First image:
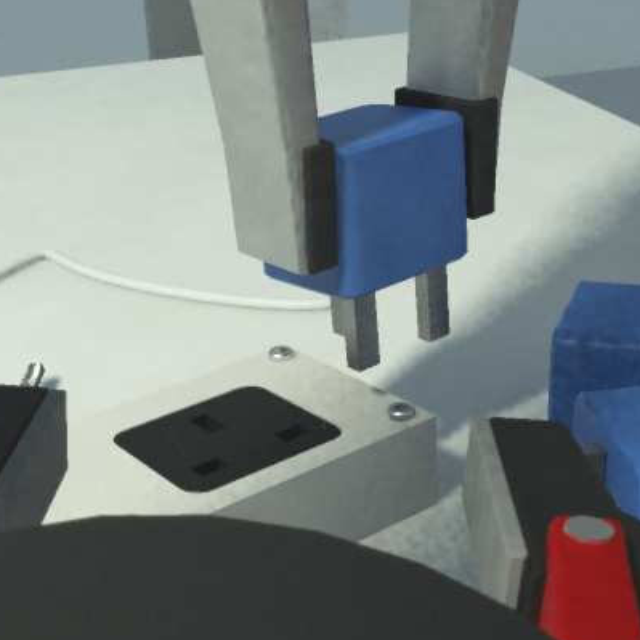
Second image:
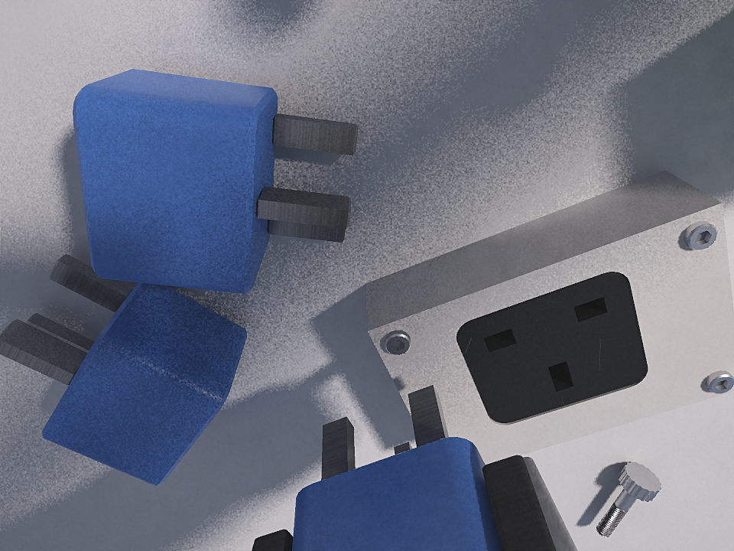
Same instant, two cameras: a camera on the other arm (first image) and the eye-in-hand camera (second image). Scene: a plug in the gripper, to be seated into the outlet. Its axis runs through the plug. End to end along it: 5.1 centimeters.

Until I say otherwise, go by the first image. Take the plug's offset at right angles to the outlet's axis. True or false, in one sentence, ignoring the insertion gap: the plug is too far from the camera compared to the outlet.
True, it is too far from the camera.
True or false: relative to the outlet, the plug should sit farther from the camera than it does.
False
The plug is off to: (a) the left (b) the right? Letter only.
b
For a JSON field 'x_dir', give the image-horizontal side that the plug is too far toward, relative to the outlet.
right
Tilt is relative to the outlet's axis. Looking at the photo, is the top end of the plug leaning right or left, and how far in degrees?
Left, 2°
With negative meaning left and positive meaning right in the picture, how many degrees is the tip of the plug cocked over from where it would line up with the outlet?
2°
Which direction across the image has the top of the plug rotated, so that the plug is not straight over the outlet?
Left
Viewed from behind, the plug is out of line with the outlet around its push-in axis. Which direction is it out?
Counterclockwise
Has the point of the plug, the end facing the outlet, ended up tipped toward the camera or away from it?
Toward the camera
